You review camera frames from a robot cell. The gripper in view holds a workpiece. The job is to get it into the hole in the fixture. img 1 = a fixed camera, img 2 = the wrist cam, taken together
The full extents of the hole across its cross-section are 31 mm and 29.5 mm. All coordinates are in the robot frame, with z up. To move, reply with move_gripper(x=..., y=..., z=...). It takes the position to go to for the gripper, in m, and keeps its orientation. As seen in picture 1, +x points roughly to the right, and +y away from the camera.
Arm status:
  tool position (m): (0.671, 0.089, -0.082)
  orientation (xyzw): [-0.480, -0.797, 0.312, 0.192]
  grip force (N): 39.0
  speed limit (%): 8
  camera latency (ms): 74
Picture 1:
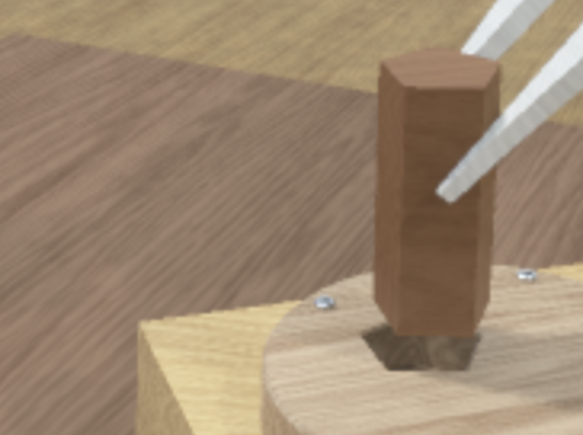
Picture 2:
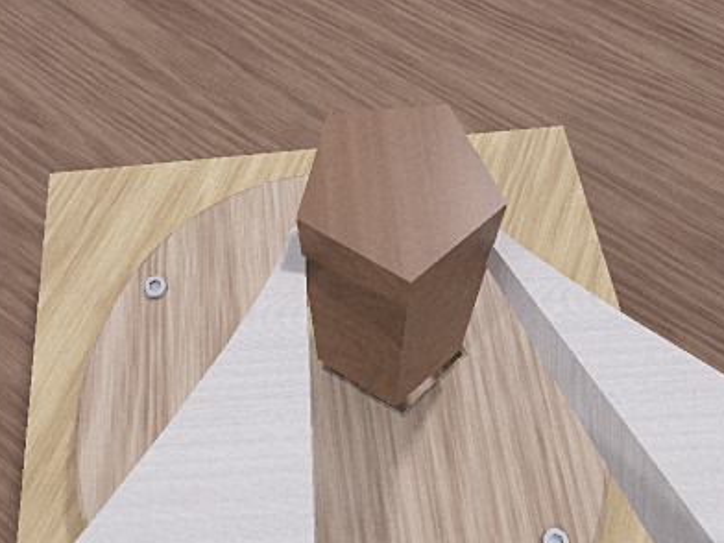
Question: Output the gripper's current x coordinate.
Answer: 0.671 m

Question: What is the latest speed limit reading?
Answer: 8%

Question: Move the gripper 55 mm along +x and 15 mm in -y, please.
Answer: move_gripper(x=0.726, y=0.074, z=-0.082)
